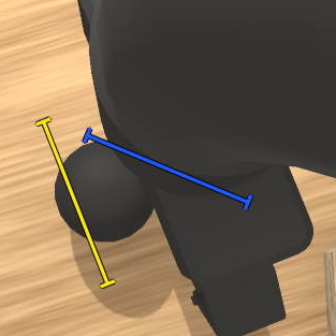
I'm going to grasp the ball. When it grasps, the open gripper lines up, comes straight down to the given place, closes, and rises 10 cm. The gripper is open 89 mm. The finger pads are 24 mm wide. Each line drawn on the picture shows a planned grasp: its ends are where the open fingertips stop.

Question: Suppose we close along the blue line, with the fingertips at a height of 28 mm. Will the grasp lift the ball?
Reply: No
